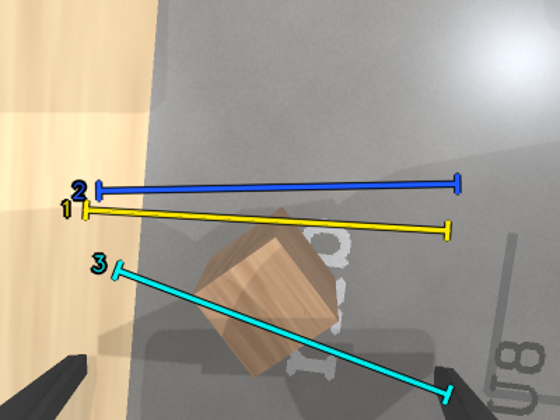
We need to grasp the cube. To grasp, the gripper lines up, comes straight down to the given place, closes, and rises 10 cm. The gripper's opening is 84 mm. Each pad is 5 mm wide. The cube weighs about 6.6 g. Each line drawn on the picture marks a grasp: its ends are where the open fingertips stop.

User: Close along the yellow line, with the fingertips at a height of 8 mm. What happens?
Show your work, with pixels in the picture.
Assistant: Open fingertips: [85, 210] and [447, 230]
Way in: clear.
The fingers overlap it by 14 mm from their tips.
They meet a corner or a slope.
That's too steep for friction to hold.
Answer: It slips out as the fingers close.
